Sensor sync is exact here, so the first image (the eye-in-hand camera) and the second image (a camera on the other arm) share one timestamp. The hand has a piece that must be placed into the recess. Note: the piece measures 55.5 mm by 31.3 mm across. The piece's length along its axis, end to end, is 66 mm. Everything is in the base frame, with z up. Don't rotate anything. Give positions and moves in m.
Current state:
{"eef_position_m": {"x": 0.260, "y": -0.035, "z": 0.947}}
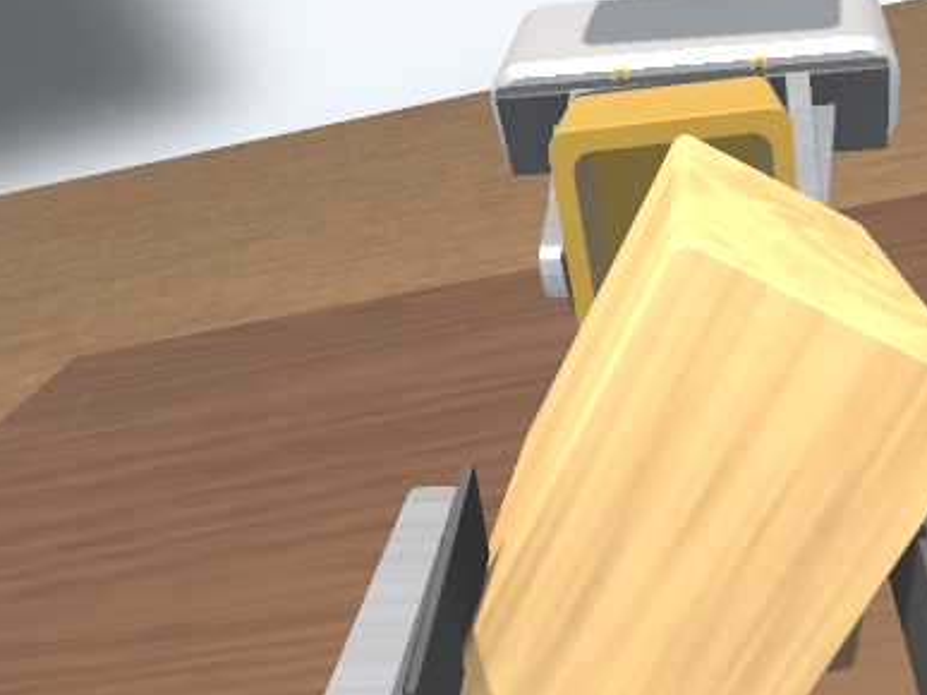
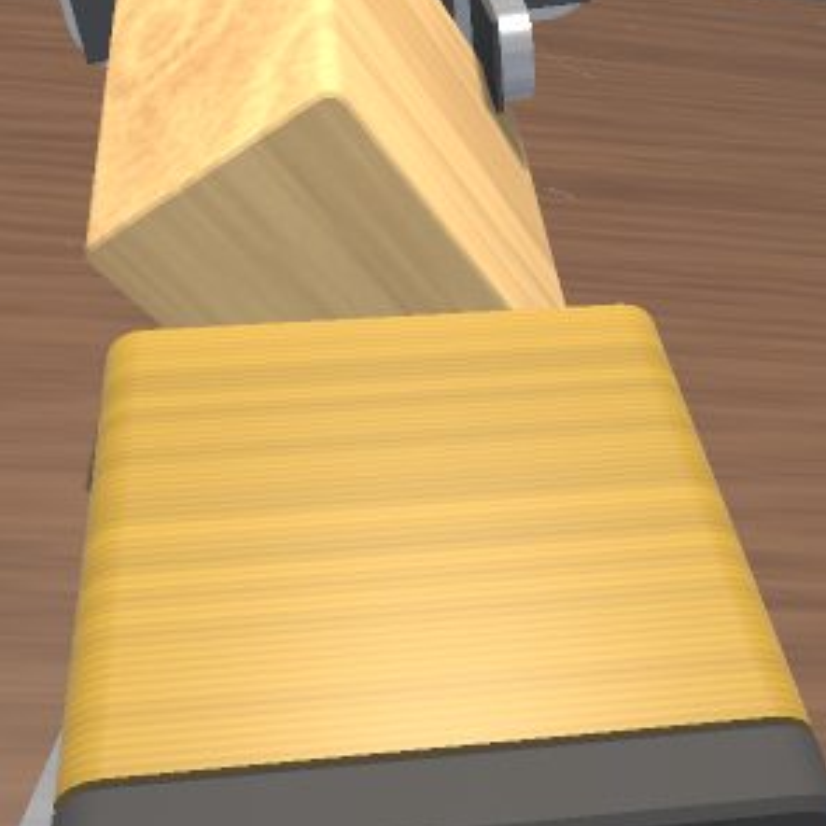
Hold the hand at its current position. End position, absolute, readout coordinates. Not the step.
{"x": 0.260, "y": -0.035, "z": 0.947}
